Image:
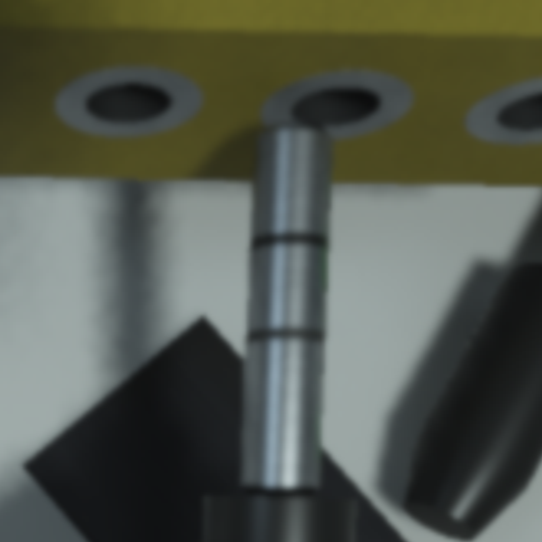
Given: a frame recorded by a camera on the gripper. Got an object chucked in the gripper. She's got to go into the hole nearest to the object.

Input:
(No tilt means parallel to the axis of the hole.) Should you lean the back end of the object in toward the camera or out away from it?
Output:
toward
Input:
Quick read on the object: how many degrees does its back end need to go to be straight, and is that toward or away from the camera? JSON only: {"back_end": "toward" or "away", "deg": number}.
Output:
{"back_end": "toward", "deg": 9}
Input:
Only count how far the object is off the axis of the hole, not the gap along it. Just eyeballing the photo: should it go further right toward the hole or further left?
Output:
It should go further right.
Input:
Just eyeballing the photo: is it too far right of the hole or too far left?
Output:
It's too far left.
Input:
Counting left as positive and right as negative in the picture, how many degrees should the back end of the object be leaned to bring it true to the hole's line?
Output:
-3°
